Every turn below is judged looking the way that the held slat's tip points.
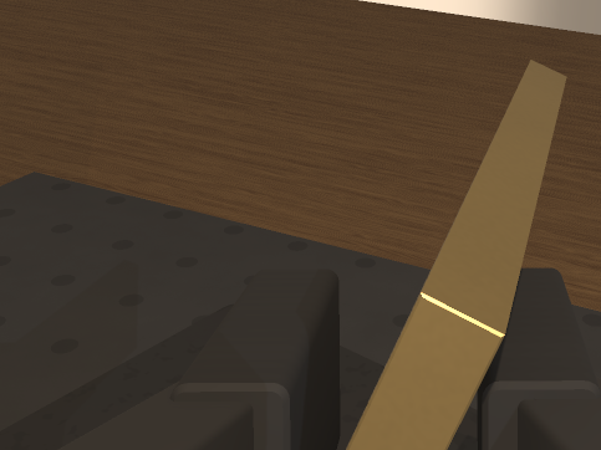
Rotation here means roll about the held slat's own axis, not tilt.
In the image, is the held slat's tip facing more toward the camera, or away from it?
away
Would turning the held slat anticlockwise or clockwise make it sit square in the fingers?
anticlockwise
